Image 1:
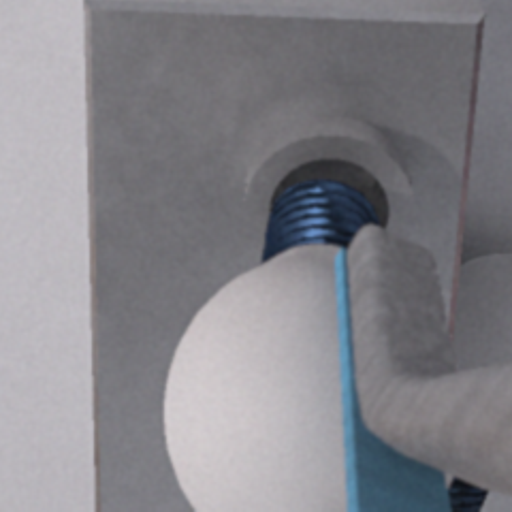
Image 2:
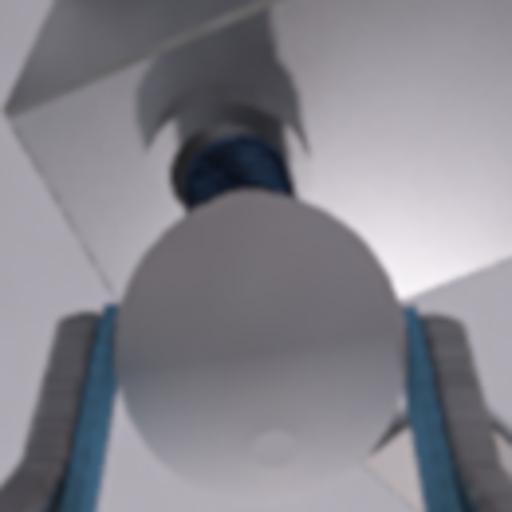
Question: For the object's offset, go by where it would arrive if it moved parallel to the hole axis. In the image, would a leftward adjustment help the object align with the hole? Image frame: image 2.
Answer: Yes
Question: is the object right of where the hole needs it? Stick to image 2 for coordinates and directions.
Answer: yes
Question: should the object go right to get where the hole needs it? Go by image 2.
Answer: no
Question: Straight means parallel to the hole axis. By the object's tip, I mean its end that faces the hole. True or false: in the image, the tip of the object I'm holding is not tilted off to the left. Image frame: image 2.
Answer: False
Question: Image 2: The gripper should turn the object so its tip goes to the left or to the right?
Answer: So the tip goes to the right.
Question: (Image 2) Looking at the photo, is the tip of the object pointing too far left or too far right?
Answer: It's pointing too far left.
